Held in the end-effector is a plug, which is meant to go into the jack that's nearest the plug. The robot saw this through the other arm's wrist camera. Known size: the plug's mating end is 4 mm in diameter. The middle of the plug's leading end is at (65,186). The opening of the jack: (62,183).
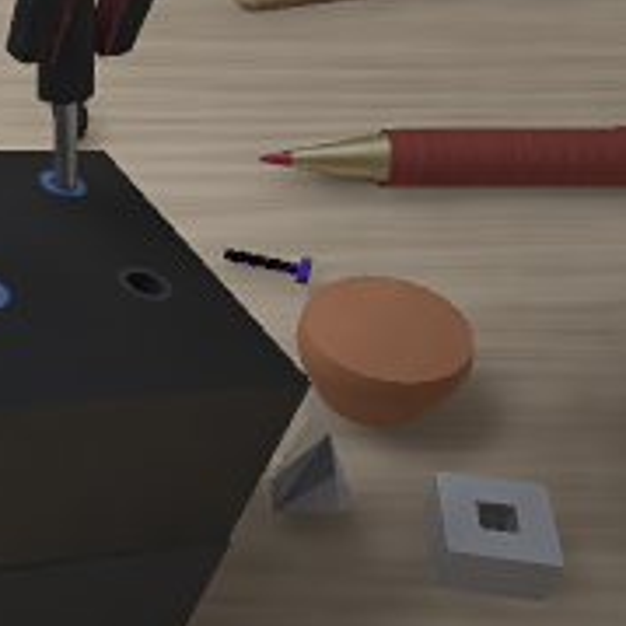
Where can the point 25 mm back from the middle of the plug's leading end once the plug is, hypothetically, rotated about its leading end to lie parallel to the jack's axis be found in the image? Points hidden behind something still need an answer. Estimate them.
(108,66)

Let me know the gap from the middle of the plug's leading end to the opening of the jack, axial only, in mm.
1.9 mm

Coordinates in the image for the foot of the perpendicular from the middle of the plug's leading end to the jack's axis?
(65,174)

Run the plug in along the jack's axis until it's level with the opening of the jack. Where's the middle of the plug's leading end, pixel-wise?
(62,195)

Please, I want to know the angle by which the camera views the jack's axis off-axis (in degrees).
62°
